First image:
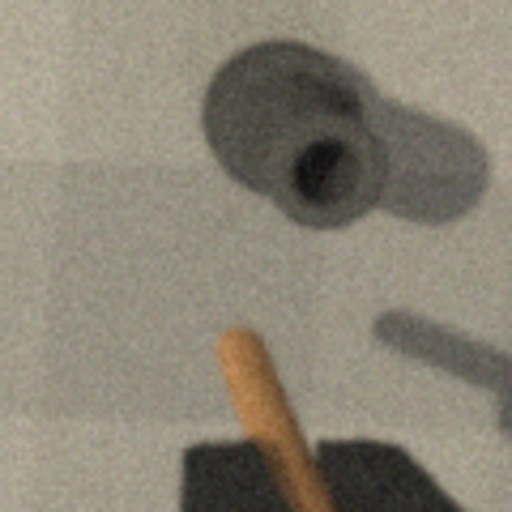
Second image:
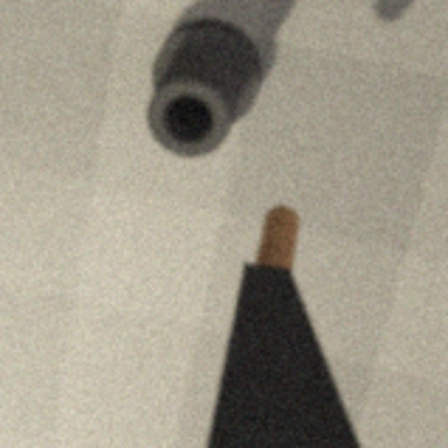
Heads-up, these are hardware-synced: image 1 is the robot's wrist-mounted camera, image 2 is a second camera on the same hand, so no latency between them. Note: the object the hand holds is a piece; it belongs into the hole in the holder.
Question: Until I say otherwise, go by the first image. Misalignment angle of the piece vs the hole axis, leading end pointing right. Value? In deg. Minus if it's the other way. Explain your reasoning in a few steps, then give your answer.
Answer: Leading end at [240, 348]
20 mm back along its center line: [280, 451]
If it were straight, that would be at [296, 451]
The difference has a component of 15.2 px left
At about 13.17 px/mm, that's 15.2 / 13.17 = 1.2 mm
Its back end leans asin(1.2 / 20) = 3° that way, so its leading end points right
Final answer: 3
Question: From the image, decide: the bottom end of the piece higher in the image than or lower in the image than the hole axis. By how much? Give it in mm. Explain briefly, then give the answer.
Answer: Leading end at [240, 348], hole at [328, 174]
Gap along the axis ≈ 6.1 mm
Pushed straight in, it lands at [225, 322]
Its miss has a component of 146.8 px toward the bottom of the picture
Scale that way ≈ 10.81 px/mm
Offset = 146.8 / 10.81 = 13.6 mm
Final answer: Lower, 13.6 mm
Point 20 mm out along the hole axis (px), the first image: [395, 252]
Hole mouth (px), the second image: [188, 118]
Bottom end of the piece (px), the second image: [282, 220]
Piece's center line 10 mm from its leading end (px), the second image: [274, 261]
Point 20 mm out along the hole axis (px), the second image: [161, 181]
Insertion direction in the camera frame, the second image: [0.12, -0.36, 0.92]
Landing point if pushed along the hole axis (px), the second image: [285, 200]
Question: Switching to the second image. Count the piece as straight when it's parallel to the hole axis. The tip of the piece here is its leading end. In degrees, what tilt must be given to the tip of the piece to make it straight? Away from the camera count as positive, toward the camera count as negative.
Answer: +3°
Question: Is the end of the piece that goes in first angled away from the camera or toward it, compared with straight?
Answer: toward
